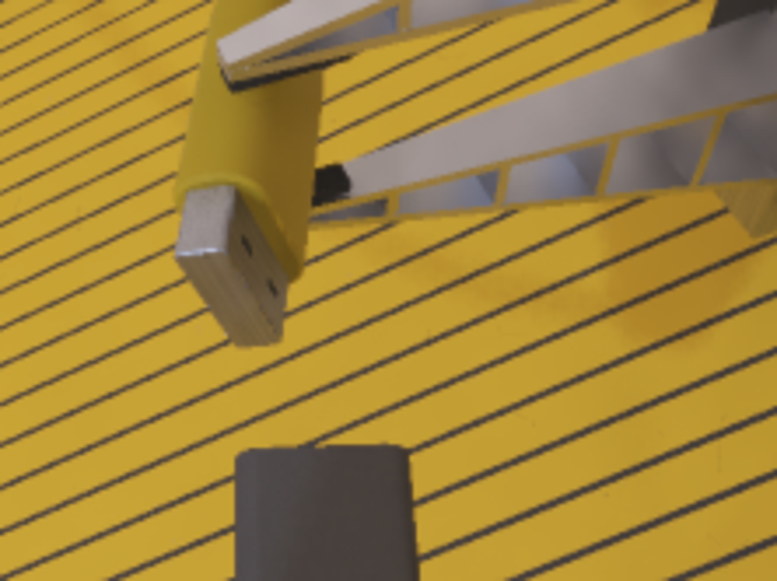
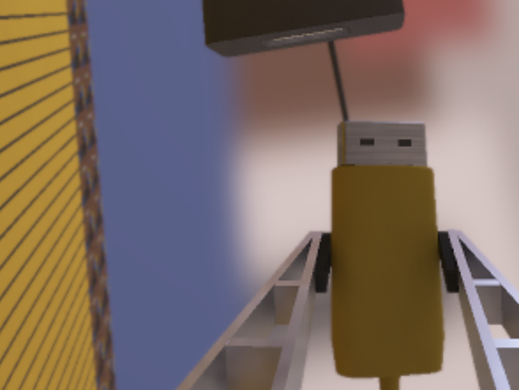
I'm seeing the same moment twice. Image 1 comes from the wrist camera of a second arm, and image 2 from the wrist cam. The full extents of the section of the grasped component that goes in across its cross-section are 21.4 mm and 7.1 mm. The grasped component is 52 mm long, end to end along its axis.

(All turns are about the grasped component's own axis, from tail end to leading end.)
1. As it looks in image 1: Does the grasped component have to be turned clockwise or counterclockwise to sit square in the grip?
Clockwise

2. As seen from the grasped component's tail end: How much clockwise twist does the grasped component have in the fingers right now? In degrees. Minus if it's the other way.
17
